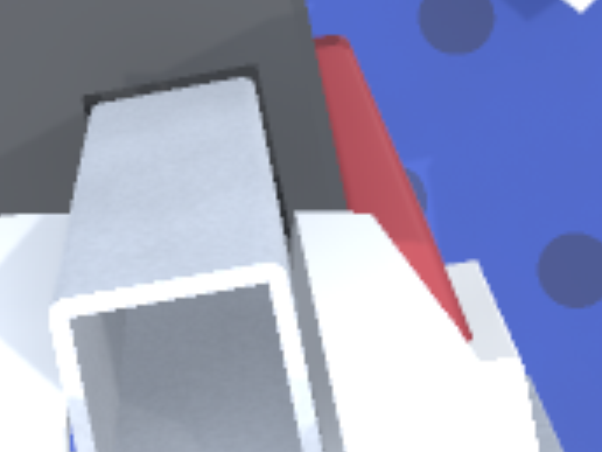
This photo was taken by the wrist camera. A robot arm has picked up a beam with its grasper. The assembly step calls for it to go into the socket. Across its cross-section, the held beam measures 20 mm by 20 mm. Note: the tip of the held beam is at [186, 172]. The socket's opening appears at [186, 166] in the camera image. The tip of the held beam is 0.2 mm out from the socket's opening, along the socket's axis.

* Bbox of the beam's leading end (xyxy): [88, 75, 285, 267]
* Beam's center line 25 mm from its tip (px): [187, 258]
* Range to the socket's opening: 17.8 cm
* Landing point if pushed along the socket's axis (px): [186, 171]
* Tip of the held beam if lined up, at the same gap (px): [186, 167]
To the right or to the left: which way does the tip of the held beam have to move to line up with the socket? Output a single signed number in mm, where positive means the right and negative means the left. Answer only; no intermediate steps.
0
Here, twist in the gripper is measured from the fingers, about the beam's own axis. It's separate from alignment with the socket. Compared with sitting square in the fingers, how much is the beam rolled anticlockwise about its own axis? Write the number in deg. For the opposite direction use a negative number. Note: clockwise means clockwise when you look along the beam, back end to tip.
11
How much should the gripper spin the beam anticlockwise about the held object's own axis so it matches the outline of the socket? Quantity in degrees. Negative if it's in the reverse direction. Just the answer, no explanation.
0
